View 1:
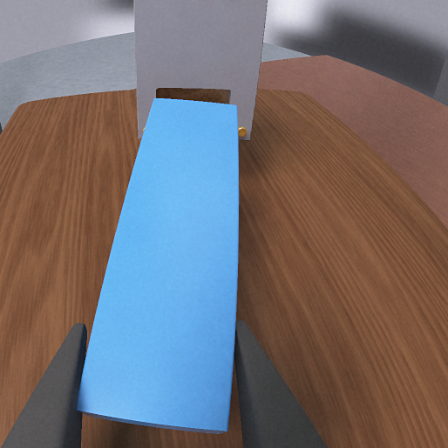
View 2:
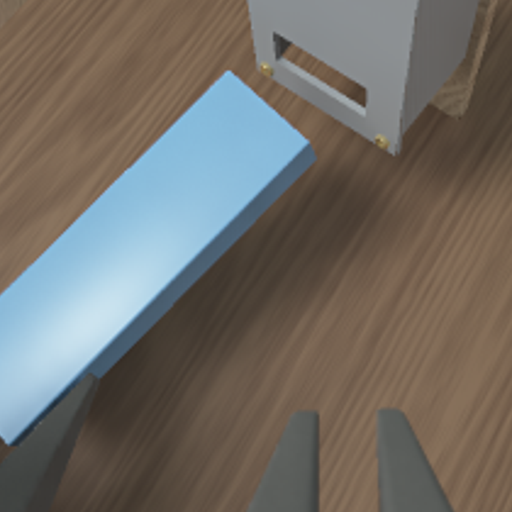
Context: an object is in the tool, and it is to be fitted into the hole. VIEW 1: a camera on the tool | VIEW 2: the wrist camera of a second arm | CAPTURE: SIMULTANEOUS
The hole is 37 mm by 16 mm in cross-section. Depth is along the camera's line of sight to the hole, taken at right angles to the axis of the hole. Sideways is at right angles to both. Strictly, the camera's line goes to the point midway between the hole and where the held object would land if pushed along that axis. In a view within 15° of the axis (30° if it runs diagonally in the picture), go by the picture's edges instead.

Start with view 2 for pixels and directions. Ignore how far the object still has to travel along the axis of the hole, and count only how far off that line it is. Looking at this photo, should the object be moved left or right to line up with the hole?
It should be moved right.
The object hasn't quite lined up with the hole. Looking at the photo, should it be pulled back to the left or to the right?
It should be pulled back to the right.
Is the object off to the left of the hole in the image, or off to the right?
It's off to the left.
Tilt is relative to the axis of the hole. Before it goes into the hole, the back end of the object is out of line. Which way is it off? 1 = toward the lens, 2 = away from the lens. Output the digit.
2
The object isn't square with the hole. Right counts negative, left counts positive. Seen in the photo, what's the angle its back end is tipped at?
3.4°
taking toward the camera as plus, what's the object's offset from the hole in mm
+1.6 mm
